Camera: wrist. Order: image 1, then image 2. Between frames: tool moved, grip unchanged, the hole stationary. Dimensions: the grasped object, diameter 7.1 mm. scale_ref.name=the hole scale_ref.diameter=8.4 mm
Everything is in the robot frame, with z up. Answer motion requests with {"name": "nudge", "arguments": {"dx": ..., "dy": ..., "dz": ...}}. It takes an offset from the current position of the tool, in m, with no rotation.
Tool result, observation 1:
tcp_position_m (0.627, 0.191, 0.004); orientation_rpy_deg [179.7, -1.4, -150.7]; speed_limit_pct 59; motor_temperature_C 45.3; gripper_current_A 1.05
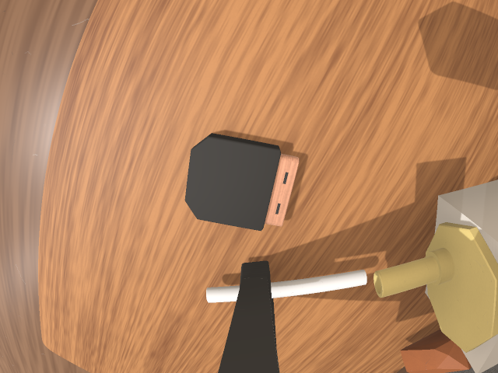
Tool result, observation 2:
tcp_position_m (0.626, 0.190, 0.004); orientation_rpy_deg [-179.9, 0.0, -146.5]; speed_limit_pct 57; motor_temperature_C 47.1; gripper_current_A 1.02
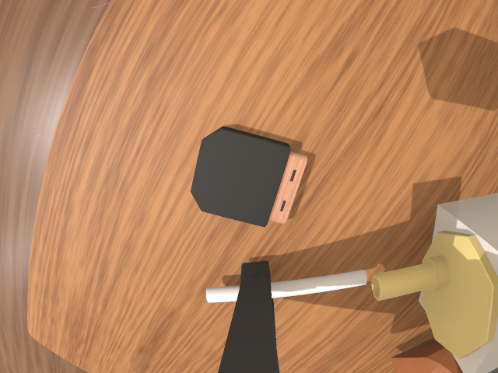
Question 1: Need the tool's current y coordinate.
0.190
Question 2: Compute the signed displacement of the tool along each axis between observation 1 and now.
(-0.001, -0.001, 0.000)
